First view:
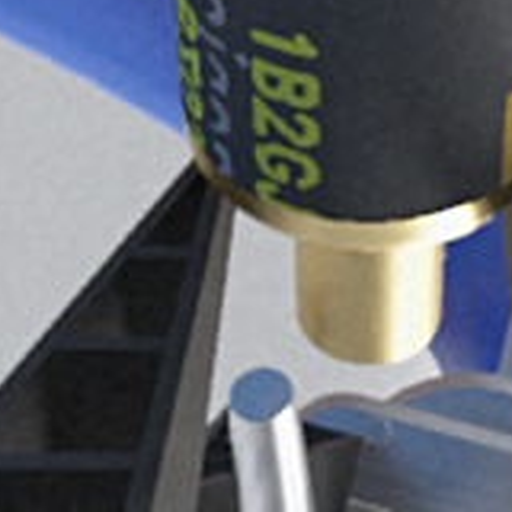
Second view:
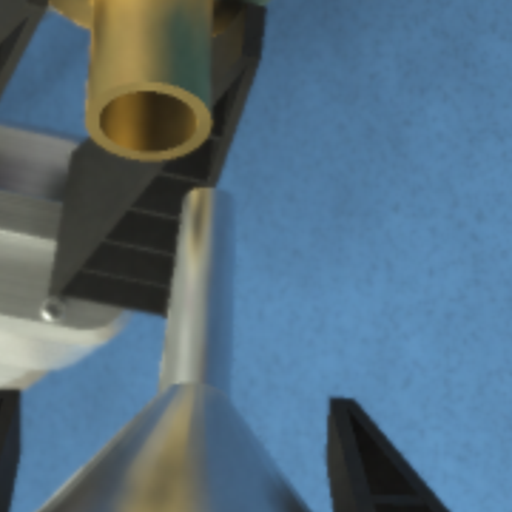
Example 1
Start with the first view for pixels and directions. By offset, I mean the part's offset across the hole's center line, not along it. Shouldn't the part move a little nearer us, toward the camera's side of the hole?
No
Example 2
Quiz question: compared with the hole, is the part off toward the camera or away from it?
Toward it
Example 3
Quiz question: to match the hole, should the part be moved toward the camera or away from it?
Away from it
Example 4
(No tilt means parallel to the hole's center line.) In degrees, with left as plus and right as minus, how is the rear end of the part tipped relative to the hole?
-4°
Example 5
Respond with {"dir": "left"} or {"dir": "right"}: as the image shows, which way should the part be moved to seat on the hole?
{"dir": "right"}
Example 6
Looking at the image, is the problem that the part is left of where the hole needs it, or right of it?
It's left of it.
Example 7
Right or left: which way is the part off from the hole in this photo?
It's off to the left.
